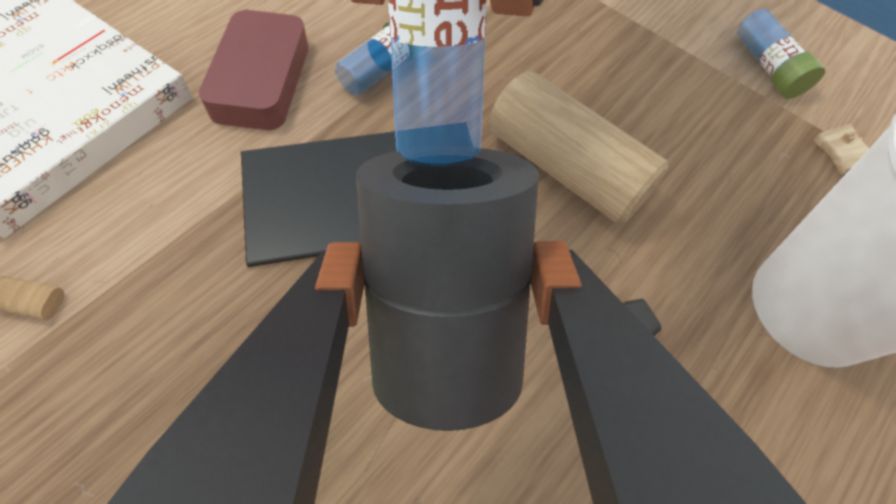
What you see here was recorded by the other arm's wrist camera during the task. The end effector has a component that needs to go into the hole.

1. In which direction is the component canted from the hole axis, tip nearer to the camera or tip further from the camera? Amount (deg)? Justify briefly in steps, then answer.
If it were straight, the component would be seen about 74° from end-on
It's seen about 67° from end-on
Its tail end leans 74 - 67 = 7° nearer to the camera, so its tip points further from the camera
=> Further, 7°

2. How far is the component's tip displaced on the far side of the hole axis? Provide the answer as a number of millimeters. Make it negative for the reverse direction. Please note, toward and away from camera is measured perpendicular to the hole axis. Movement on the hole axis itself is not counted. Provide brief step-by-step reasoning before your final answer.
Tip at [438, 150], hole at [447, 170]
Gap along the axis ≈ 2.7 mm
Pushed straight in, it lands at [438, 163]
Its miss has a component of 7.5 px further from the camera
Scale that way ≈ 1.55 px/mm
Offset = 7.5 / 1.55 = 4.8 mm
=> 4.8
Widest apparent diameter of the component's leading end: 76 px
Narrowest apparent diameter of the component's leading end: 30 px
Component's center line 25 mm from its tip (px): [437, 18]
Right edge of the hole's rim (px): [493, 170]
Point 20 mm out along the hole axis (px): [447, 64]
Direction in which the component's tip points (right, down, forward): [0.00, 0.83, 0.55]
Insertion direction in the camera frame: [0.00, 0.89, 0.45]
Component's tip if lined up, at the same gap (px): [447, 157]
